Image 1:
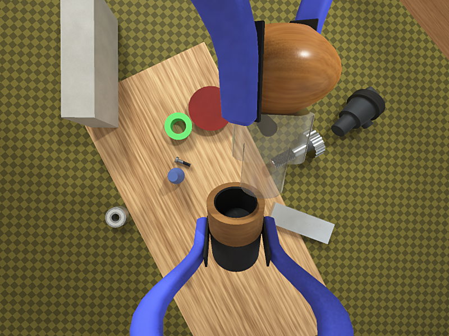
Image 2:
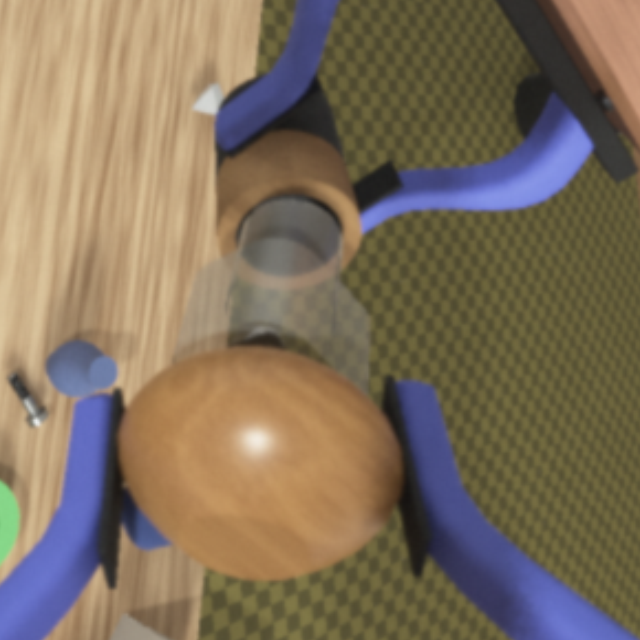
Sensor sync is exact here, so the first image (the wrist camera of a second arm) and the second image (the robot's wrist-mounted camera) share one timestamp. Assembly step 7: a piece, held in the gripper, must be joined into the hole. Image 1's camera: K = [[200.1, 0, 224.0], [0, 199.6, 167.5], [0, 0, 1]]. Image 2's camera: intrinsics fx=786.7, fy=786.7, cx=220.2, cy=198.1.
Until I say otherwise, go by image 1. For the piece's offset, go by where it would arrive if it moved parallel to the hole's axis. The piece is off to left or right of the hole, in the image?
Right
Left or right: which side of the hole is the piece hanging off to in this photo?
right
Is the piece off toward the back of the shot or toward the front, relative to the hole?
Toward the front
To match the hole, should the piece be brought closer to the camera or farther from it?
Farther
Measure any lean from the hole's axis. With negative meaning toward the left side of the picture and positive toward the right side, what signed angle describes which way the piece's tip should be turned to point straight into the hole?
+3°
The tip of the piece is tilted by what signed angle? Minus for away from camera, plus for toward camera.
+11°
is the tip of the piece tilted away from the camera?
no
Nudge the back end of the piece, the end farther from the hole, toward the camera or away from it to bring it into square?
Toward the camera
